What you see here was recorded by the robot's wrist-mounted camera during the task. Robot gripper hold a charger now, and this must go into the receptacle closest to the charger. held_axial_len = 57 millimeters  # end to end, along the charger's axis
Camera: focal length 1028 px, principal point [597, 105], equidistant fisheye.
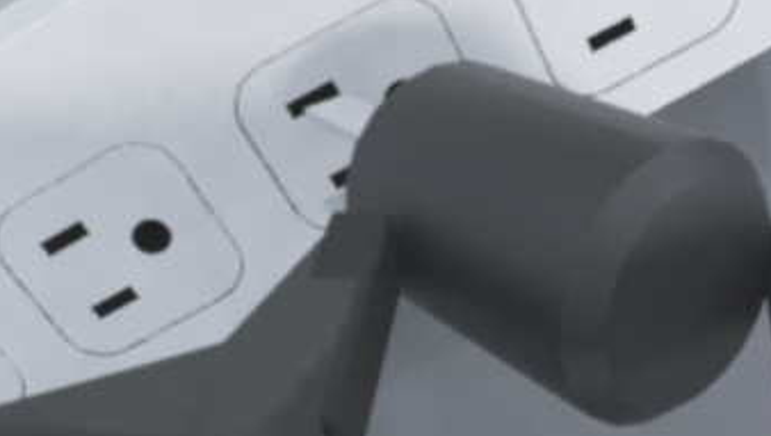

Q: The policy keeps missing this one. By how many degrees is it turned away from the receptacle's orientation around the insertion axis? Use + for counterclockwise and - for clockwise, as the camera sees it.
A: -20.4°
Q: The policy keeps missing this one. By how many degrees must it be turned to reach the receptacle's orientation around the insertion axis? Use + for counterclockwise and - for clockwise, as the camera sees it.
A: 20.4°
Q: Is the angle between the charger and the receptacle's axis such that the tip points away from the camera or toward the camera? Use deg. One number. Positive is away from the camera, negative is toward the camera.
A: 0.7
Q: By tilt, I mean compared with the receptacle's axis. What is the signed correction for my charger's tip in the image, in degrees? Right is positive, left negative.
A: 23.7°
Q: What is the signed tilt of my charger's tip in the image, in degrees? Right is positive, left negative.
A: -23.7°
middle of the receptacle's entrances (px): [366, 118]
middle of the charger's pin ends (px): [366, 139]
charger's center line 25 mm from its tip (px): [480, 195]
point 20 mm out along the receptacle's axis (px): [391, 187]
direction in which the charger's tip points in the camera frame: [-0.68, -0.23, 0.69]
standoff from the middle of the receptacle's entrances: 7 mm
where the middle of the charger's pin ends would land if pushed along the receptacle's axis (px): [359, 117]
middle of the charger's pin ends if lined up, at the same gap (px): [374, 140]
